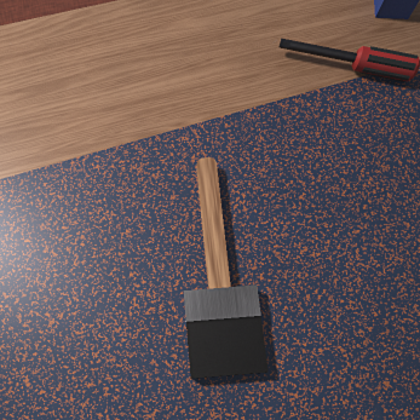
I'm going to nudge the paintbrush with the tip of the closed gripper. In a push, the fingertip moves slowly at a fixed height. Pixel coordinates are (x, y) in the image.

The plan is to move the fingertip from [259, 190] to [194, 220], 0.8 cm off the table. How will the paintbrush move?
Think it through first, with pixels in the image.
In the image, it goes mostly left.
The center of mass is at [219, 289].
The push's line passes above the center of mass.
Pushing left, above the center of mass, turns it counterclockwise.
Answer: It slides, and turns counterclockwise by about 15° (seen from above).
